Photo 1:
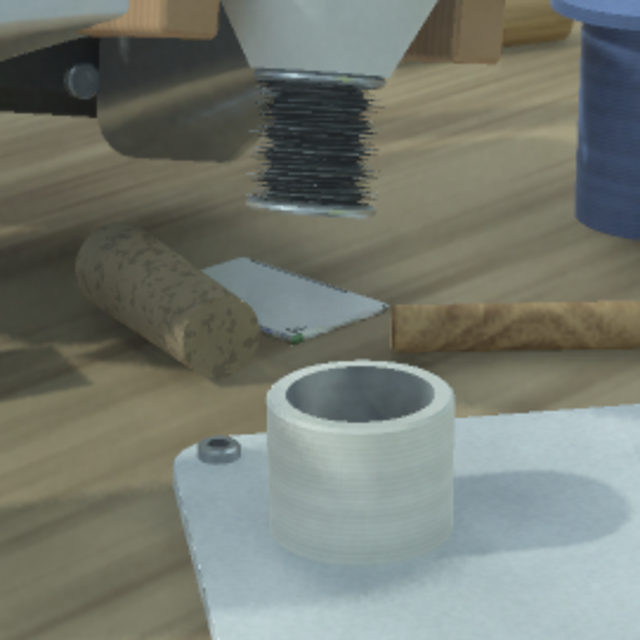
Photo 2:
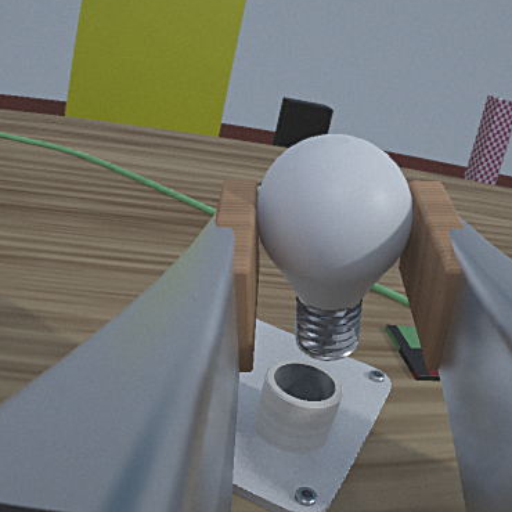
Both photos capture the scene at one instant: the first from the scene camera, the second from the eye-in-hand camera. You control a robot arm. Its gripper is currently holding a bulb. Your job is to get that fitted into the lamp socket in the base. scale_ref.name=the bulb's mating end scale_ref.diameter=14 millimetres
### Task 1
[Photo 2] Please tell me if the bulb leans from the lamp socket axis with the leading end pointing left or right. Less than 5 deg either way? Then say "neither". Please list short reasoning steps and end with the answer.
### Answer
Leading end at x=326, y=340
30 mm back along its center line: x=333, y=219
If it were straight, that would be at x=364, y=211
The difference has a component of 26.6 px left
At about 5.22 px/mm, that's 26.6 / 5.22 = 5.1 mm
Its top leans asin(5.1 / 30) = 10° that way, so its leading end points right
Answer: right

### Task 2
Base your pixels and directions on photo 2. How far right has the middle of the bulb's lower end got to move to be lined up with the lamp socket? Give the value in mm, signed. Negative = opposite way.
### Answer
-2.0

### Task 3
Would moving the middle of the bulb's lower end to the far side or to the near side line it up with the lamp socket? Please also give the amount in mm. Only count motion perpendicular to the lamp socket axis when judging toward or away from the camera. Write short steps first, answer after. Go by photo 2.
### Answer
Photo 2: leading end at x=326, y=340, lamp socket at x=305, y=381
Photo 1: leading end at x=310, y=212, lamp socket at x=360, y=393
Let g be the gap along the axis, d the offset away from photo 2's camera, and s the offset to the right in photo 2
s ≈ 2.0 mm
In photo 2 it looks 9.7 mm out along the axis: 0.83 g + 0.56 d = 9.7
In photo 1 it looks 18.4 mm out along the axis: 0.93 g - 0.35 d - 0.14 s = 18.4
Solving: g = 17.1 mm, d = -8.0 mm
Answer: 8.0 mm to the far side

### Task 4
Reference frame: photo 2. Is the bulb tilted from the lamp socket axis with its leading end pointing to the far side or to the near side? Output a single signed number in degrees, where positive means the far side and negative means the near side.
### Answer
12
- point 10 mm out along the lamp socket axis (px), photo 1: x=359, y=301
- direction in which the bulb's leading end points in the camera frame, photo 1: [-0.07, 0.98, 0.20]
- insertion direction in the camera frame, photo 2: [-0.21, 0.91, 0.35]
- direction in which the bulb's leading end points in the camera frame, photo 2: [0.00, 0.86, 0.51]
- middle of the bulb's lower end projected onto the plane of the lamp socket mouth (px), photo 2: x=307, y=402
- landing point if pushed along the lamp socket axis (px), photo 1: x=313, y=369

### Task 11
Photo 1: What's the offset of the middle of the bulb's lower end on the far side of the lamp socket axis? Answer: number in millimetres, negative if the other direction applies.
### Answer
6.7

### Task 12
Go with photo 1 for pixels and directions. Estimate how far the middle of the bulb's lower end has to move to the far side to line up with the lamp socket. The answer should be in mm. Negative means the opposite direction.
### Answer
-6.7
